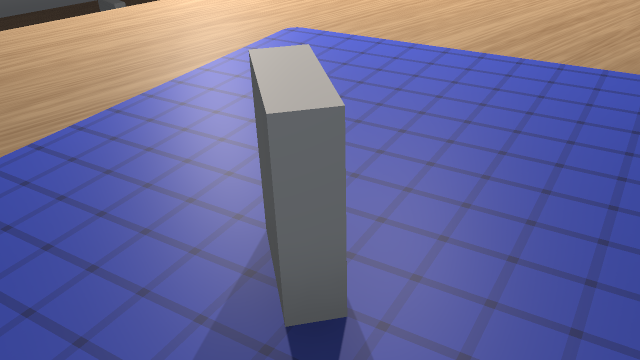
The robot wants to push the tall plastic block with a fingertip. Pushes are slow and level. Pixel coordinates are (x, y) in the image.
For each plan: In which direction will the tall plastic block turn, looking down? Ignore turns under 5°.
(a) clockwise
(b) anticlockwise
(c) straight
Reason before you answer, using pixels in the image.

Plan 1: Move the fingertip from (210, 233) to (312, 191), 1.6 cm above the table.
Center of mass: (297, 181)
Looking along the push, its line passes 2.8 cm left of the center of mass.
Pushing on the left turns it clockwise.
Answer: a
